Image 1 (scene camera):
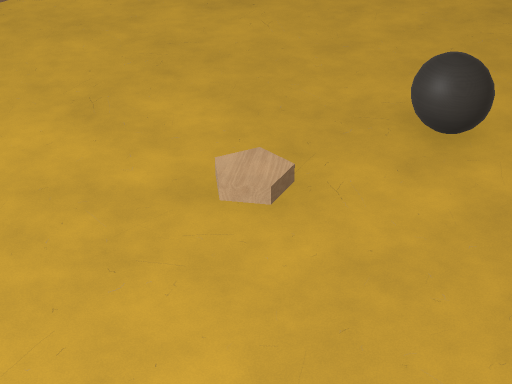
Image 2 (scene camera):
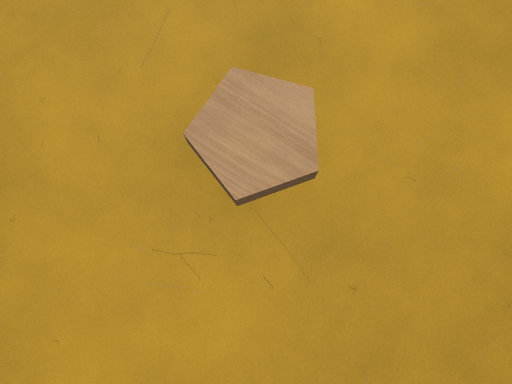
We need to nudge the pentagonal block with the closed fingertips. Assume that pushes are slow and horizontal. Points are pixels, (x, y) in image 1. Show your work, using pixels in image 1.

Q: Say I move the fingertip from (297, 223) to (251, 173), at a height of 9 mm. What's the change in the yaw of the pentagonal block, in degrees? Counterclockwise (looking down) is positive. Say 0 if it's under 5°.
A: Center of mass: (251, 175)
The line of the push goes through the center of mass.
That leaves almost no lever to turn it.
Answer: 0
